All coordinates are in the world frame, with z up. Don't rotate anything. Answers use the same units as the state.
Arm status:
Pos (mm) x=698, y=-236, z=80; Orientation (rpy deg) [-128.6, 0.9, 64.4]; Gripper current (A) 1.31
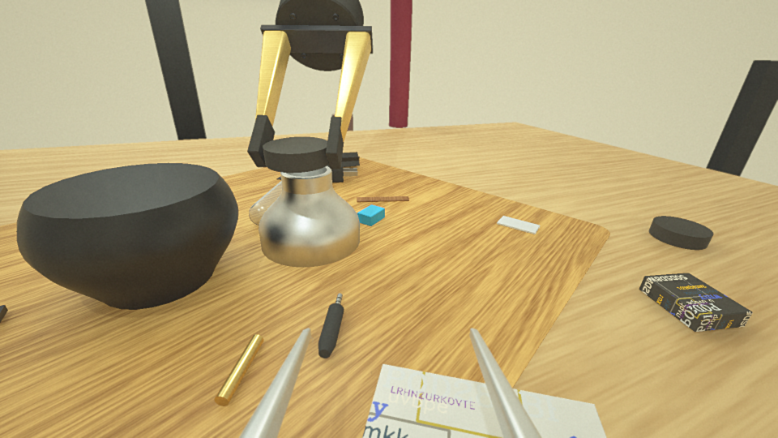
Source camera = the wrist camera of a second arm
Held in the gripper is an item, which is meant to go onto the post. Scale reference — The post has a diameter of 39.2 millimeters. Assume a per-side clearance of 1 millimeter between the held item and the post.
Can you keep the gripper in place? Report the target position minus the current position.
x=0, y=0, z=0
